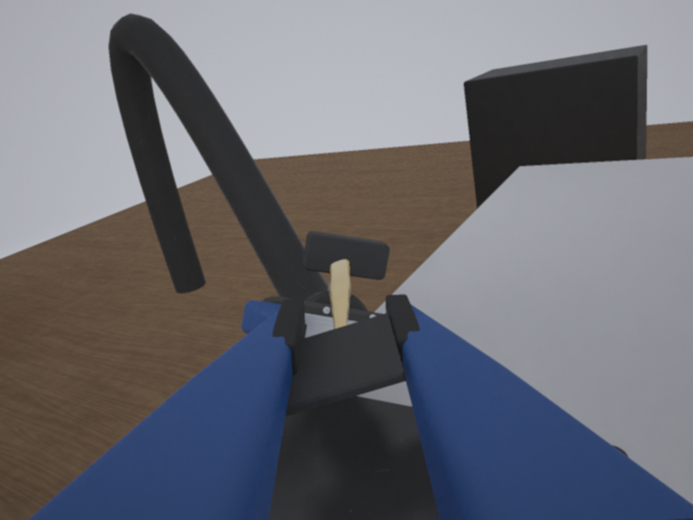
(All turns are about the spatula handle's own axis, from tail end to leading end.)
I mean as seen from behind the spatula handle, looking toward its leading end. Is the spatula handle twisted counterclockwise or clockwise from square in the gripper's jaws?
Counterclockwise

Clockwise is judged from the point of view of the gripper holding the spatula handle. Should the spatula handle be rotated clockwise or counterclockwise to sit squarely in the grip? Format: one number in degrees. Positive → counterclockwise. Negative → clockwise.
-16

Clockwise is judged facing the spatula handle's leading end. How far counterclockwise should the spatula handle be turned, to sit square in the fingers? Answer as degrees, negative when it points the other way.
16
